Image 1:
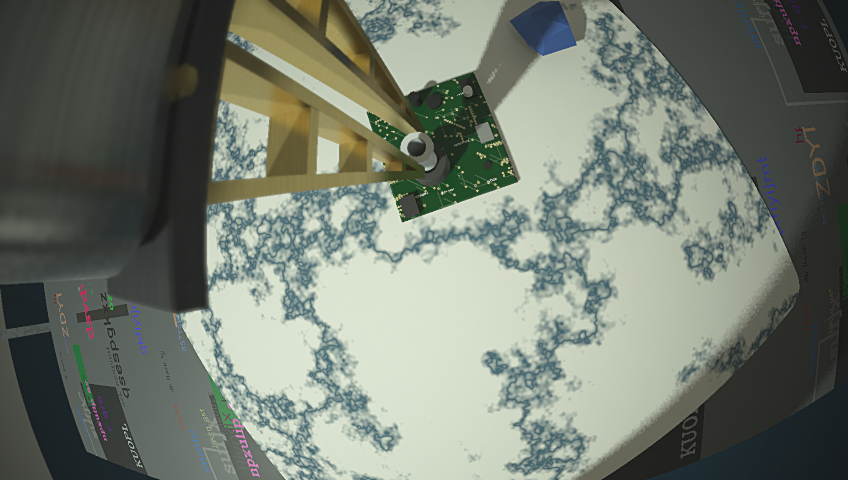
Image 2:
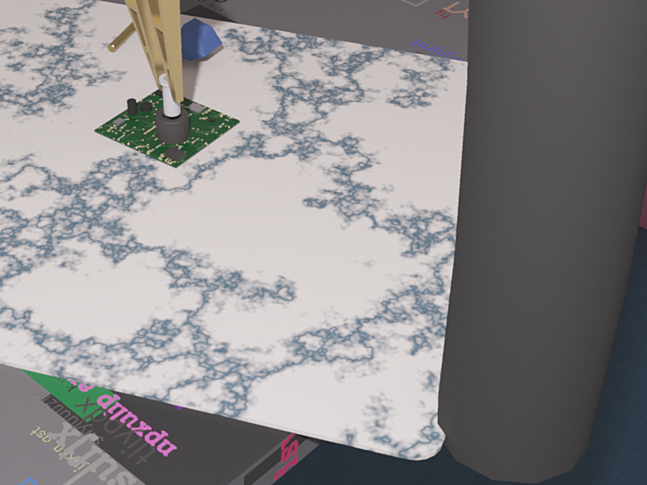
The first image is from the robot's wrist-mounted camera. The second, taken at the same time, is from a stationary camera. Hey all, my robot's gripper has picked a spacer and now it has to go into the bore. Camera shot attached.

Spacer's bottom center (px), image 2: (172, 111)
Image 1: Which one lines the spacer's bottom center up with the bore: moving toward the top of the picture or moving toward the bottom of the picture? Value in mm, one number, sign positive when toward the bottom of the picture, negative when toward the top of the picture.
0.0
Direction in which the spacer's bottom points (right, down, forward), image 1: [0.17, 0.01, 0.98]
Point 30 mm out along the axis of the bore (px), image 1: (412, 143)
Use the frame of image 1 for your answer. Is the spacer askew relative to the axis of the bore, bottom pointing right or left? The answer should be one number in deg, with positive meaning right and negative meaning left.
0
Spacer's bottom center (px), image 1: (426, 160)
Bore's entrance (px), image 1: (425, 160)
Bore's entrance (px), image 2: (171, 114)
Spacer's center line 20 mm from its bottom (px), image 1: (417, 148)
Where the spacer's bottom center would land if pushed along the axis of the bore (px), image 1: (426, 160)
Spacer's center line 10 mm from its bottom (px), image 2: (171, 97)
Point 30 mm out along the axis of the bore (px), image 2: (168, 68)
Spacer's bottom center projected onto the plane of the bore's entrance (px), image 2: (172, 114)
